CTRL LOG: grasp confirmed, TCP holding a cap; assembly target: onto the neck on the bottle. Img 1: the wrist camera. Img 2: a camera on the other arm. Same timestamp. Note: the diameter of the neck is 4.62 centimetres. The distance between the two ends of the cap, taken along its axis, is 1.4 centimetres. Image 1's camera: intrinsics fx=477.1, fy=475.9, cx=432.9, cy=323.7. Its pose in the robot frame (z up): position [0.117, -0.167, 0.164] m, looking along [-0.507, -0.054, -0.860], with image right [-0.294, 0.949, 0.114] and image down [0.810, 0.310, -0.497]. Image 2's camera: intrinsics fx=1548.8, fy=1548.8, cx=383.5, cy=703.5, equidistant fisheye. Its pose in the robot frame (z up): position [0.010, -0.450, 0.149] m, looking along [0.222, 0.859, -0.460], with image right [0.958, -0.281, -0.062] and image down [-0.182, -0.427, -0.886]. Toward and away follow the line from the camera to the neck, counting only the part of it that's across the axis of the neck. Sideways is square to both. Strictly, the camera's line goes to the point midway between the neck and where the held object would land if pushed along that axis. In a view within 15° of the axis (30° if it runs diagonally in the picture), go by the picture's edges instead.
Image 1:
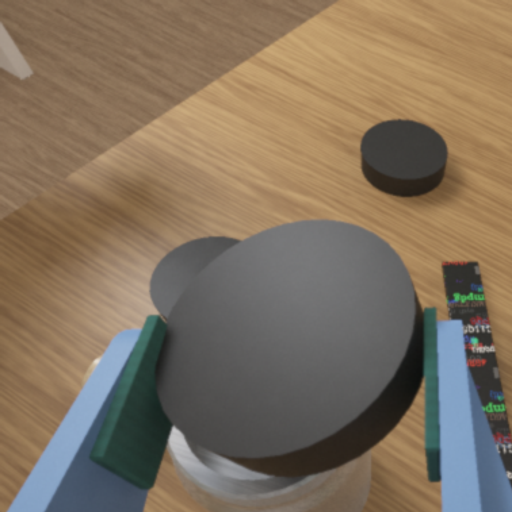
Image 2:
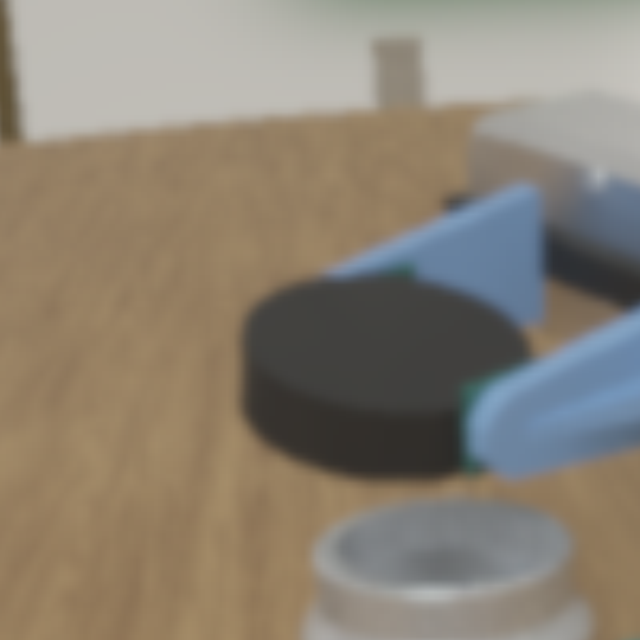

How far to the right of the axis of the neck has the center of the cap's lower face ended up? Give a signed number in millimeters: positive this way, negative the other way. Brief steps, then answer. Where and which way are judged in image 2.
Lower end at [380, 406], neck at [442, 540]
Gap along the axis ≈ 22.2 mm
Pushed straight on, it lands at [388, 522]
Its miss has a component of 53.3 px left
Scale that way ≈ 5.57 px/mm
Offset = 53.3 / 5.57 = 9.6 mm
Answer: -9.6
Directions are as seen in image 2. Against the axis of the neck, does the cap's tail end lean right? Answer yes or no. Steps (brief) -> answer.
Lower end at [380, 406]
10 mm back along its center line: [386, 357]
If it were straight, that would be at [377, 352]
The difference has a component of 8.7 px right
At about 5.73 px/mm, that's 8.7 / 5.73 = 1.5 mm
Its tail end leans asin(1.5 / 10) = 9° that way, so its lower end points left
Answer: Yes
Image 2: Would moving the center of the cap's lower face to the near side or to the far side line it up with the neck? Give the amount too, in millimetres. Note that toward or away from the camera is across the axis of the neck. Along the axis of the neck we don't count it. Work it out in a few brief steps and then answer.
Image 2: lower end at [380, 406], neck at [442, 540]
Image 1: lower end at [312, 355], neck at [263, 401]
Let g be the gap along the axis, d the offset away from image 2's camera, and s the offset to the right in image 2
s ≈ -9.6 mm
In image 2 it looks 24.4 mm out along the axis: 0.93 g + 0.37 d + 0.01 s = 24.4
In image 1 it looks 3.7 mm out along the axis: 0.41 g - 0.85 d - 0.35 s = 3.7
Solving: g = 22.2 mm, d = 10.3 mm
Answer: Near side, 10.3 mm
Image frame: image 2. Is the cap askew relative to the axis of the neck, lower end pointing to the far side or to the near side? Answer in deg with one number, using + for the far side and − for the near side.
14
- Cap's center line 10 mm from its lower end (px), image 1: [291, 332]
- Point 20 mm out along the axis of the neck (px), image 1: [244, 367]
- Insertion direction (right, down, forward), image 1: [-0.11, 0.50, 0.86]
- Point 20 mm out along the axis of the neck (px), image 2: [437, 432]
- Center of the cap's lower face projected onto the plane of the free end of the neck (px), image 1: [321, 394]
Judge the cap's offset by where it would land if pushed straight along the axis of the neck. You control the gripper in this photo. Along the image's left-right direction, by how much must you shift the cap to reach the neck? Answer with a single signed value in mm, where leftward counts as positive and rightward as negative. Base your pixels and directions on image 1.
+13.4 mm
